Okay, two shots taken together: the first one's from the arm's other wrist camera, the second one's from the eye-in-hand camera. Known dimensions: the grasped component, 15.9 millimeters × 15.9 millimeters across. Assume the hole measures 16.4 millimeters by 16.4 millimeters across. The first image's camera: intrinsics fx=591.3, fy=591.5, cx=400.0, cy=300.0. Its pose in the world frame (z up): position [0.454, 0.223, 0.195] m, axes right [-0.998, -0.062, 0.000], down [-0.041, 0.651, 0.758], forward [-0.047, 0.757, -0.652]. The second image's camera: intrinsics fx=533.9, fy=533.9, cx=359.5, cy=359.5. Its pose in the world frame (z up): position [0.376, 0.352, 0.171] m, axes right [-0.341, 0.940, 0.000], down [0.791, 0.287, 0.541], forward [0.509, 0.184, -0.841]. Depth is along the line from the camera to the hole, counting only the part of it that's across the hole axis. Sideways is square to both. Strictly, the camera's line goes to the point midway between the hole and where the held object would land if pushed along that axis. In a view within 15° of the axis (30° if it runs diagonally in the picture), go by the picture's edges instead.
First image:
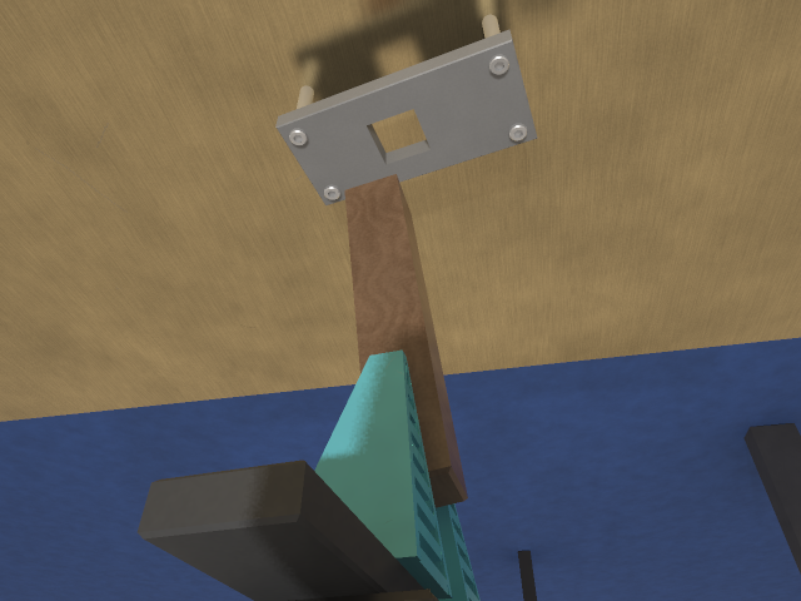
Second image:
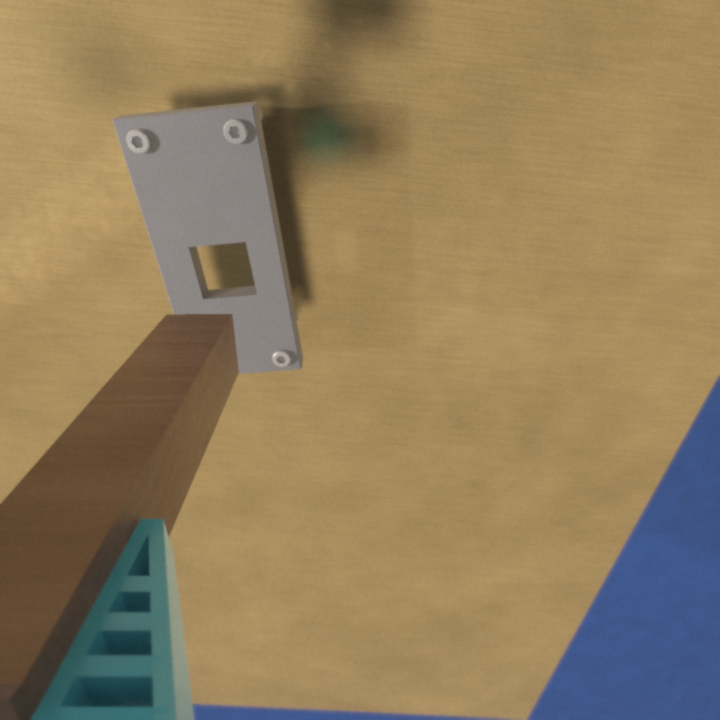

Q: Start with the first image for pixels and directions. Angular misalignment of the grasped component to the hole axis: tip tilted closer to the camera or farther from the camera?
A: farther
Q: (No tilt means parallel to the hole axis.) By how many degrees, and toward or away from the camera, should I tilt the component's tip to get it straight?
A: 2 degrees, toward the camera.
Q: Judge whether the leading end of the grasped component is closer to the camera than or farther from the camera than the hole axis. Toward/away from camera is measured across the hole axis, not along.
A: farther
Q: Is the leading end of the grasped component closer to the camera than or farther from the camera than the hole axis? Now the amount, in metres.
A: farther, 0.003 m
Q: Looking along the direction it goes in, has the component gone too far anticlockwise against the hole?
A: No
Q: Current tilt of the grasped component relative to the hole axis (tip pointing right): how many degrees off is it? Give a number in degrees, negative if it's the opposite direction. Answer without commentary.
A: -7
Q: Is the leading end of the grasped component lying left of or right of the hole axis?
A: left
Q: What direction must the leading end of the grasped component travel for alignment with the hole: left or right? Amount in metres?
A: right, 0.006 m
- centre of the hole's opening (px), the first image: [399, 137]
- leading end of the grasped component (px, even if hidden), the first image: [378, 200]
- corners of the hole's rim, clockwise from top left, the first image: [366, 125], [413, 108], [430, 149], [385, 164]
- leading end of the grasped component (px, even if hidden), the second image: [204, 342]
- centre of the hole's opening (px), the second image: [223, 271]
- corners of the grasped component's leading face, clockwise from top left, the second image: [171, 316], [229, 316], [235, 367], [180, 368]
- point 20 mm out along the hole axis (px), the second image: [207, 302]
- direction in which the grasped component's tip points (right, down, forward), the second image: [-0.01, -0.44, 0.90]
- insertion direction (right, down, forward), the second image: [0.00, -0.54, 0.84]
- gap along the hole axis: 0.029 m
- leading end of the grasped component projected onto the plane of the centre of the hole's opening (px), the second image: [228, 292]
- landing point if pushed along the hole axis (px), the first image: [380, 144]
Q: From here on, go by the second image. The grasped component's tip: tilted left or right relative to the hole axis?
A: right
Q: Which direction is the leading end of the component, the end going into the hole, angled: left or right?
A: right
